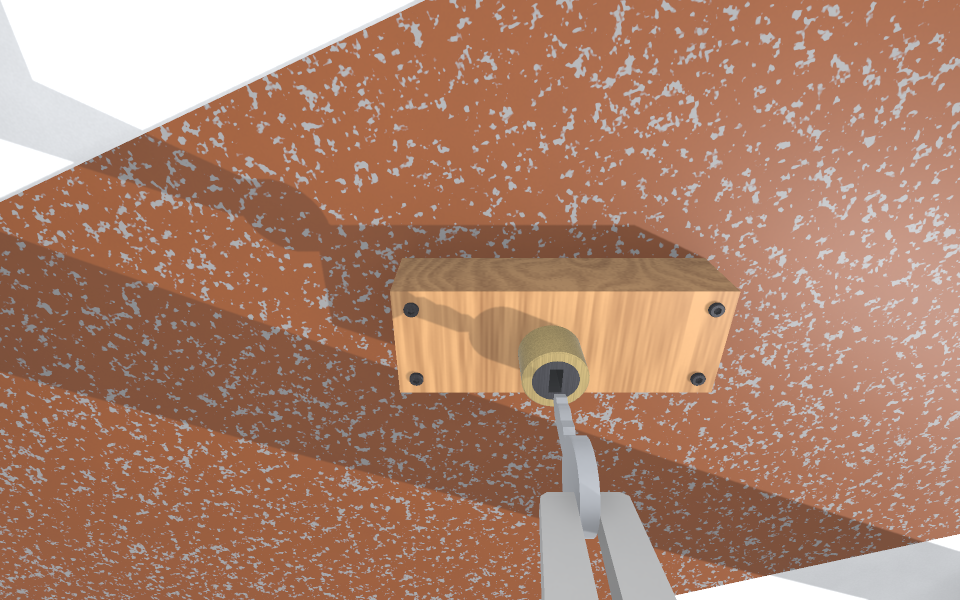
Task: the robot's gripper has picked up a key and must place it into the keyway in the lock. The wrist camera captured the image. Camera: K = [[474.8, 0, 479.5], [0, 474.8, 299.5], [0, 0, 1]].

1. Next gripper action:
It's lined up and straight, so guide it straight in.
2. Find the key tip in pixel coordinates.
(559, 396)
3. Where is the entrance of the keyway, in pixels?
(555, 380)
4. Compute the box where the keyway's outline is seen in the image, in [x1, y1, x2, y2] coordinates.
[548, 369, 563, 392]
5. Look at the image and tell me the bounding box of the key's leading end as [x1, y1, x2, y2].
[553, 393, 564, 400]
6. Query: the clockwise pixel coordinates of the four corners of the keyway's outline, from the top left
(550, 369), (563, 369), (561, 392), (548, 392)
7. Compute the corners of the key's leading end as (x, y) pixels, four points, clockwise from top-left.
(554, 393), (564, 393), (564, 400), (553, 400)
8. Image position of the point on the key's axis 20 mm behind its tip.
(572, 456)
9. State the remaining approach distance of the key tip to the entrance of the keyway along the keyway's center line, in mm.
6 mm
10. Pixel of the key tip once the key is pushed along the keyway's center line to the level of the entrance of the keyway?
(555, 381)
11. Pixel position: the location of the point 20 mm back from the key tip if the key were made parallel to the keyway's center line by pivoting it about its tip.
(572, 456)
